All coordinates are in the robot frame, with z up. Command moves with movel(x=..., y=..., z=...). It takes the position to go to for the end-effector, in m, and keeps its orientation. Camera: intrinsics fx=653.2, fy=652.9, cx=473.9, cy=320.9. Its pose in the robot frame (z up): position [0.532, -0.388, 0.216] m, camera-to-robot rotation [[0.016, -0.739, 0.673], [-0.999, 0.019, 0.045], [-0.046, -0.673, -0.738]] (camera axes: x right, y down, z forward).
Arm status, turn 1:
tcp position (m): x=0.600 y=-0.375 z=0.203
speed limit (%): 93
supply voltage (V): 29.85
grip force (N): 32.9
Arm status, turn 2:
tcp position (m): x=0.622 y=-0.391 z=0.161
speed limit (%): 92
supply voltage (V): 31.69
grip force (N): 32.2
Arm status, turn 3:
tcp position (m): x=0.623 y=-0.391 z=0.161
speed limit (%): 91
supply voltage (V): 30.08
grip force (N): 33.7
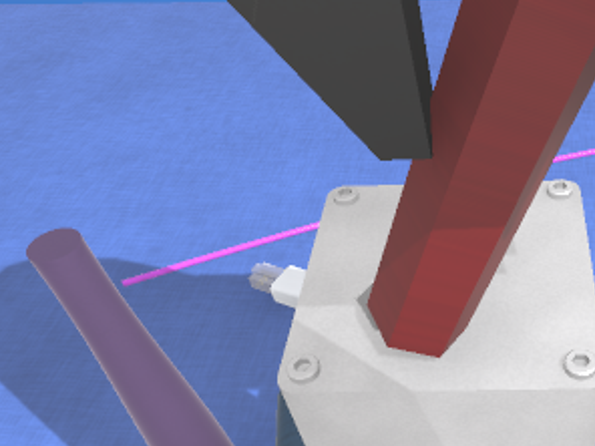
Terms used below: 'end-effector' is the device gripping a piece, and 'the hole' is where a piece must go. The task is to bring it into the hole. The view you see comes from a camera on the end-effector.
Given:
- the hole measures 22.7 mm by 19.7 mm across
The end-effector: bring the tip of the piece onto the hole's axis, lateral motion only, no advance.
movel(x=0.634, y=-0.387, z=0.161)
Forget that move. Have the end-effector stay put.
movel(x=0.623, y=-0.391, z=0.161)
